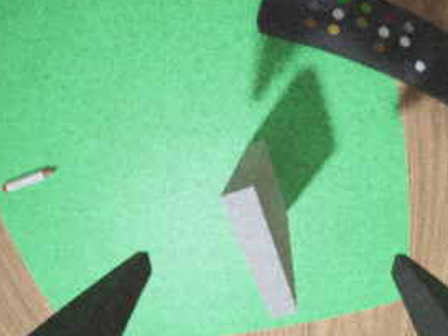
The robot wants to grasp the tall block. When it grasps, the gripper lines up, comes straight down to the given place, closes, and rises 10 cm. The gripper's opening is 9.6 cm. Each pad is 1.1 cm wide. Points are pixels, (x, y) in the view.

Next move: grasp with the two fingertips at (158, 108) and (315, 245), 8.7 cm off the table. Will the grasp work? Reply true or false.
false
